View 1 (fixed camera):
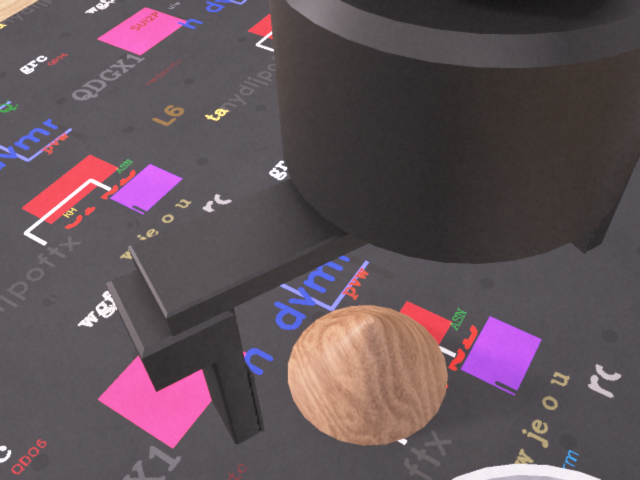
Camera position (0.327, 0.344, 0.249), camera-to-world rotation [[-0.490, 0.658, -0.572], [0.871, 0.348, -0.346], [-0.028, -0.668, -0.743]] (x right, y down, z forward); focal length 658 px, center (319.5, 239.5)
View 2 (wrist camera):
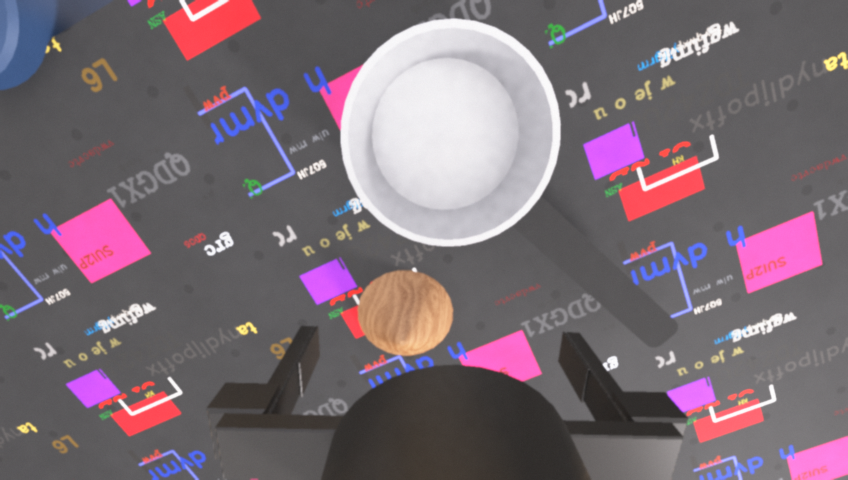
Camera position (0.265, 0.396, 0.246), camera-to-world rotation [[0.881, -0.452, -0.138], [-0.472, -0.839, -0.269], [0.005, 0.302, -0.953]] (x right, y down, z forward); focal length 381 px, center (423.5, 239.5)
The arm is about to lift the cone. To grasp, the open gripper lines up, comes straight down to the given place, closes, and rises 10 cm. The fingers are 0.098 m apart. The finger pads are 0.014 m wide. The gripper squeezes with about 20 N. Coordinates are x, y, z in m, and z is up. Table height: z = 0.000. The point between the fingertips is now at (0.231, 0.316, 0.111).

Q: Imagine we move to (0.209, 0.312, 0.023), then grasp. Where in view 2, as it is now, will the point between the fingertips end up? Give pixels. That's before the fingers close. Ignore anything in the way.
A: (406, 283)

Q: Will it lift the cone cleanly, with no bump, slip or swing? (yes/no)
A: no

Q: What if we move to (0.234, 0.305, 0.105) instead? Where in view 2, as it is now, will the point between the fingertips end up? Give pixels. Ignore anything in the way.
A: (457, 350)

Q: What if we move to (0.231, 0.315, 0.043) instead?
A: (435, 277)

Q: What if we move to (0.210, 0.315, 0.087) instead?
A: (400, 332)

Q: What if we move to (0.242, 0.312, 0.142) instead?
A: (478, 389)
